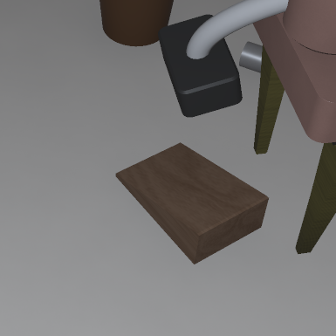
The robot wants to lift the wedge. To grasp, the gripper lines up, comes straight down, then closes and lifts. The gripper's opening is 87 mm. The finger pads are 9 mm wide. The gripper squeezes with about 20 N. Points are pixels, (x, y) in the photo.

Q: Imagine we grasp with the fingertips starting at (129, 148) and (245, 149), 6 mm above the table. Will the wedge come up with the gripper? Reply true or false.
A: false
